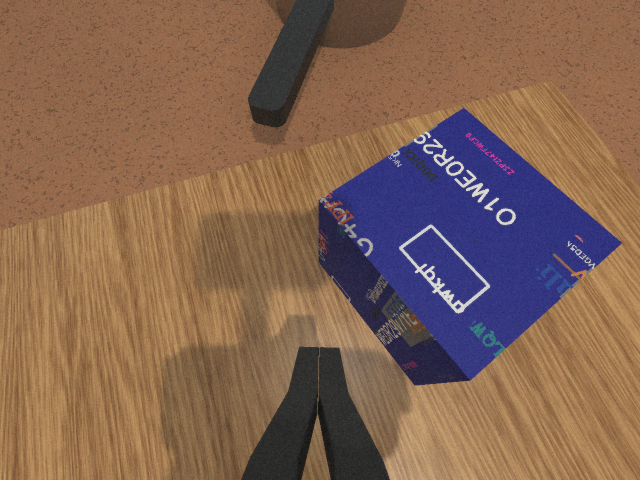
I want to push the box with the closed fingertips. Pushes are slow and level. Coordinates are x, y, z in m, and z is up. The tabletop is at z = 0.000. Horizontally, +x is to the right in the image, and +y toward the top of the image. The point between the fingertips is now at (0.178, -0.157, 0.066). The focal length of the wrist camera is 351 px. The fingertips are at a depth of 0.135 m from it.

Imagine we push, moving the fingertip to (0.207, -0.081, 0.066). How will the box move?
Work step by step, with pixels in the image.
The push goes from (318, 358) to (380, 188).
In the image, it goes mostly up.
The center of mass is at (437, 254). Projected to the push's height, it's at (457, 231).
The push's line passes left of the center of mass.
Pushing up, left of the center of mass, turns it clockwise.
Answer: It slides, and turns clockwise by about 35° (seen from above).
